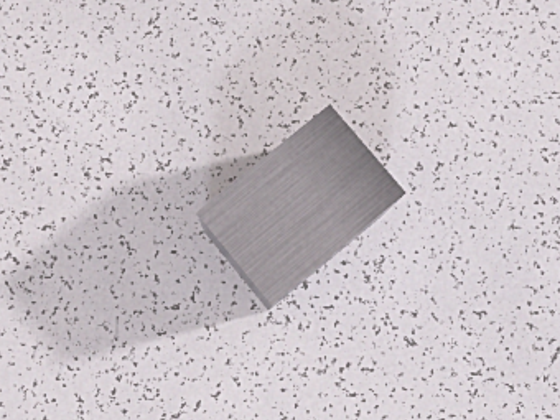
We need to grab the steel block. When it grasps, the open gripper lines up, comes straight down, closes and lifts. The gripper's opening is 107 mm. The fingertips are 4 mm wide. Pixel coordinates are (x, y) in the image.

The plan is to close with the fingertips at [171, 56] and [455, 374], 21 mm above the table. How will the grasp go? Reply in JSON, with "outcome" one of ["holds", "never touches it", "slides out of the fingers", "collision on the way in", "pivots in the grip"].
{"outcome": "holds"}
